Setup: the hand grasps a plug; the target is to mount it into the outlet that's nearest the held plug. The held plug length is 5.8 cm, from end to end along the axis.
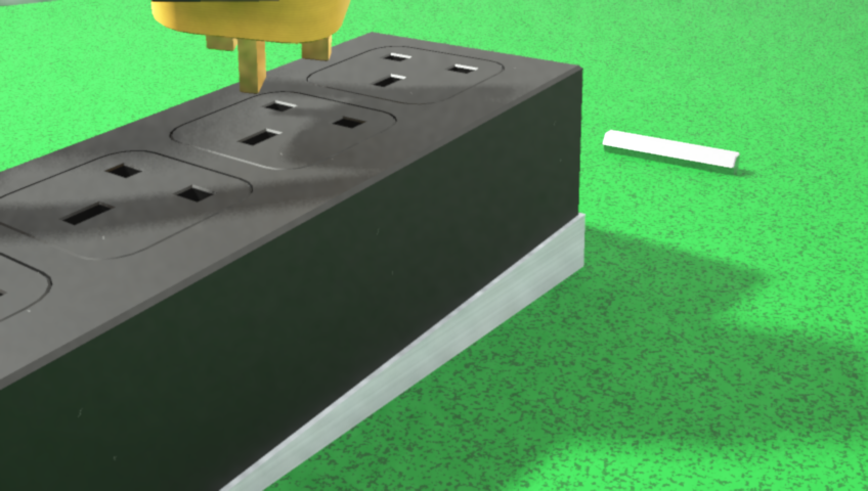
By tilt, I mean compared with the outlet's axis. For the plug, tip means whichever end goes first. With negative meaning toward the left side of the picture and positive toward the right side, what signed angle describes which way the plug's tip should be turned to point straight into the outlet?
+5.3°
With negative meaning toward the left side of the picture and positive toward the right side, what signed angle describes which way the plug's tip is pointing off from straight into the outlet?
-5.3°
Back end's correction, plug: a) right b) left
b
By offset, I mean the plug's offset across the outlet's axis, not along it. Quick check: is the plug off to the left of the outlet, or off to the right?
It's off to the left.
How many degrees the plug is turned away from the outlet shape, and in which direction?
33.0° counterclockwise
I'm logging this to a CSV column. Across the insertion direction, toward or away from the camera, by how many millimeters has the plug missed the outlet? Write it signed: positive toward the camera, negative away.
-3.1
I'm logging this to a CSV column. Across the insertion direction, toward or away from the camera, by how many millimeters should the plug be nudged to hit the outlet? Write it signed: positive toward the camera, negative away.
3.1
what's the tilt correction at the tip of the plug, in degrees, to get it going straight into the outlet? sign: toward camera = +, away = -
+10.1°
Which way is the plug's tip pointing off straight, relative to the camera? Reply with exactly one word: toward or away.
away
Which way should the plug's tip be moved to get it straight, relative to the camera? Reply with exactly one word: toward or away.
toward
